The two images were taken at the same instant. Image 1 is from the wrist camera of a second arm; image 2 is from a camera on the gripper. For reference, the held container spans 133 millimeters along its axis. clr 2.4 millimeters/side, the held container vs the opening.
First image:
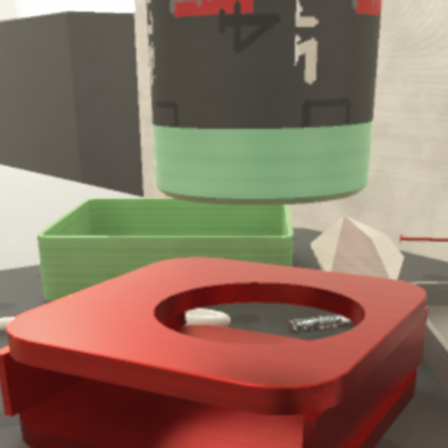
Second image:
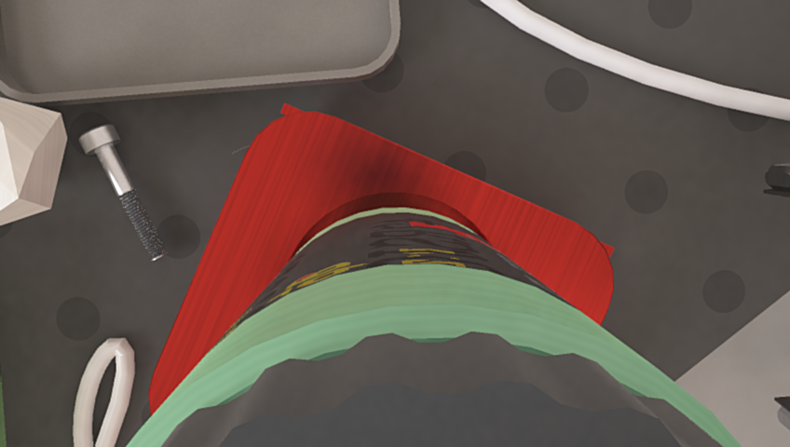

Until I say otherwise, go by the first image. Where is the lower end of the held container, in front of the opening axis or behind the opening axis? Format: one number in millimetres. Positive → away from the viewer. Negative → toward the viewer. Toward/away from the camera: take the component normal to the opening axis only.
0
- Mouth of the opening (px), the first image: (258, 309)
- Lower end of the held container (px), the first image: (260, 189)
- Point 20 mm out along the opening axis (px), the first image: (259, 244)
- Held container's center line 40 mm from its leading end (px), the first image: (262, 31)
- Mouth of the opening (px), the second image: (394, 307)
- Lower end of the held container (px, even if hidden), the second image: (396, 336)
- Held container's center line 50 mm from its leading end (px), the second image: (403, 404)
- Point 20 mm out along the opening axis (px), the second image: (396, 322)
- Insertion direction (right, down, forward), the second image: [-0.02, -0.08, 1.00]
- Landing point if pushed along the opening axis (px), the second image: (393, 307)
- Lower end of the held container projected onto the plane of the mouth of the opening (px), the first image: (258, 308)
